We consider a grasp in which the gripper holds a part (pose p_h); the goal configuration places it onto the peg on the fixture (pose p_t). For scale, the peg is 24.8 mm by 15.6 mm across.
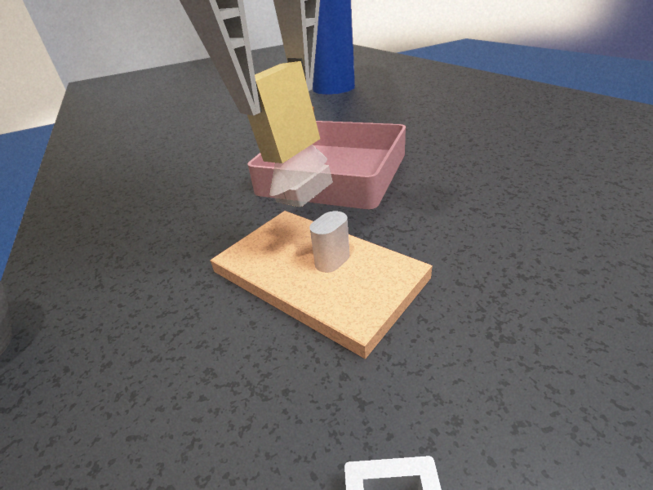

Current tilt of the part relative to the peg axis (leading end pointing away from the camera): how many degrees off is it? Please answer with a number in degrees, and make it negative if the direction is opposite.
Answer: -3

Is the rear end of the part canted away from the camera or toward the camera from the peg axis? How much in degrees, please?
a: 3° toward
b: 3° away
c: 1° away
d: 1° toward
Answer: b

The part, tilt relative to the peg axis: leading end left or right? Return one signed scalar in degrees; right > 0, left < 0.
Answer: 8

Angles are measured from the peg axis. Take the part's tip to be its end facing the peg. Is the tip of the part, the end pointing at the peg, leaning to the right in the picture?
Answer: Yes

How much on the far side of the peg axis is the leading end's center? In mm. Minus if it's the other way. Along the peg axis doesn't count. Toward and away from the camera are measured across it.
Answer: 13.2

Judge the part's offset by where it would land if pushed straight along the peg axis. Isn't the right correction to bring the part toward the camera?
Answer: Yes

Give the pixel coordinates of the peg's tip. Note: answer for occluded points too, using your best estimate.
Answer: (328,222)

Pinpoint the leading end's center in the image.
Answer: (305,192)

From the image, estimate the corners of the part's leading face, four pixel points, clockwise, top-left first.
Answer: (275,202), (308,178), (334,181), (300,207)

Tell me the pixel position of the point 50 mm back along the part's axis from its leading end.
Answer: (278,103)

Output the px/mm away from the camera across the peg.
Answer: 1.0

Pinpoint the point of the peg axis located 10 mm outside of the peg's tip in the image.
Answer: (327,206)

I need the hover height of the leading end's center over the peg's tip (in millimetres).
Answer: 13.7 mm

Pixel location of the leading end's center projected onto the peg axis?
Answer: (326,201)

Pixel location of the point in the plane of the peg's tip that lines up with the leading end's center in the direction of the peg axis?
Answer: (307,212)

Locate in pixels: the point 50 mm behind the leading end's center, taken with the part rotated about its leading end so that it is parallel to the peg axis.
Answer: (292,102)

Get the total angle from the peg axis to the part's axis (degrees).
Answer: 8°
